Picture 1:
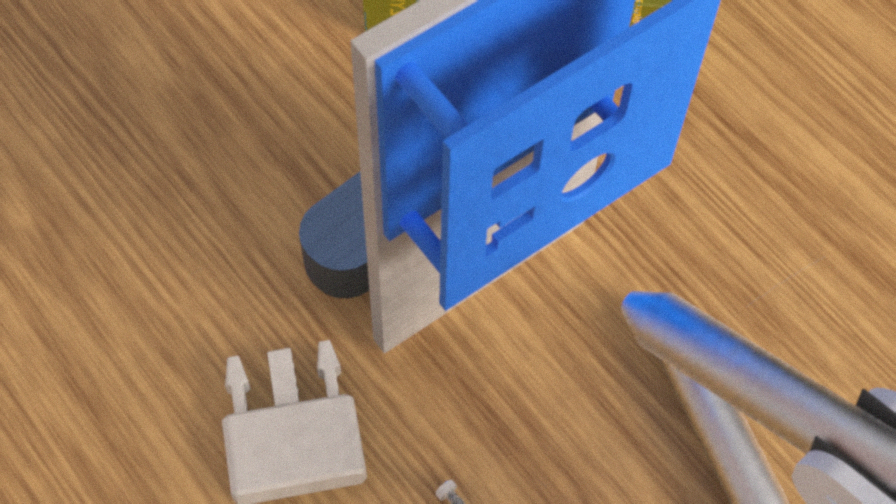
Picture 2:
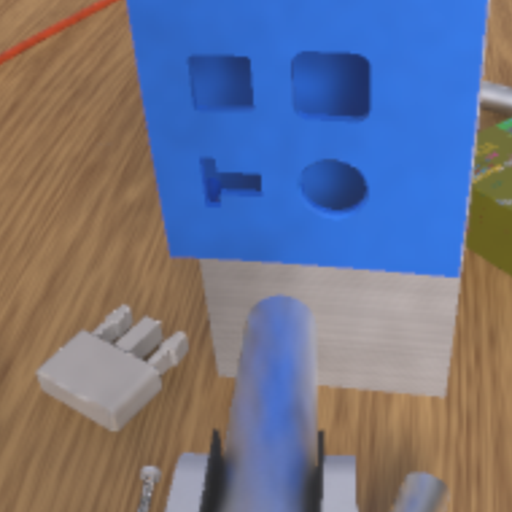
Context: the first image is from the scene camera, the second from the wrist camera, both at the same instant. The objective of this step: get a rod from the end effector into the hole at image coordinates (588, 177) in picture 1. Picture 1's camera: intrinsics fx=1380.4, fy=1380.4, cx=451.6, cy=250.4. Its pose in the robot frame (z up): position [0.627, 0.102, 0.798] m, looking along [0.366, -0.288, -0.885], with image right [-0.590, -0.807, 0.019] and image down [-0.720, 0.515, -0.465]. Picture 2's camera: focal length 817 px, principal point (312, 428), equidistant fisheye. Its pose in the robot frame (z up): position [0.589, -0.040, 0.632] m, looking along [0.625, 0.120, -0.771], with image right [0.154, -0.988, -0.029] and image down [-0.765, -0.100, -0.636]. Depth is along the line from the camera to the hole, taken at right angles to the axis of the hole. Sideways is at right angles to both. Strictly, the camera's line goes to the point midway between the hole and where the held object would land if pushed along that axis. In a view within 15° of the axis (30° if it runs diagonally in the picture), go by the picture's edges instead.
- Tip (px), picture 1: (629, 302)
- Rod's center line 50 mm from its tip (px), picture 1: (817, 421)
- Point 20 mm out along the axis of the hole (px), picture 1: (646, 242)
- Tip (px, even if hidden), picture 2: (282, 310)
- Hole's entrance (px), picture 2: (332, 189)
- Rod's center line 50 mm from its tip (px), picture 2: (270, 453)
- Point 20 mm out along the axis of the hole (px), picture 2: (318, 246)
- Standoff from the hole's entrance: 25.3 mm
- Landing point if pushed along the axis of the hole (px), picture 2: (302, 234)
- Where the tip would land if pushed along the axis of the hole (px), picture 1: (559, 221)
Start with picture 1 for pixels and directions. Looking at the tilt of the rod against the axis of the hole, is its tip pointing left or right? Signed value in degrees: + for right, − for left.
-15
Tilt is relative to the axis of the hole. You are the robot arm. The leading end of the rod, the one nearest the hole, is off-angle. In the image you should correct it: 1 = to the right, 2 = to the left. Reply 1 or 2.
1
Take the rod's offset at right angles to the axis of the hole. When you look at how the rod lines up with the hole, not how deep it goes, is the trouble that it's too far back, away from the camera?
Yes
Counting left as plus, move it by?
-11.3 mm
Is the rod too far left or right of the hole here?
left
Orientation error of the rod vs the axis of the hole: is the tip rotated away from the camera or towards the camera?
Away
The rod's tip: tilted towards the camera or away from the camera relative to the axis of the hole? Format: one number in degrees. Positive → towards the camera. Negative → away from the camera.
-13
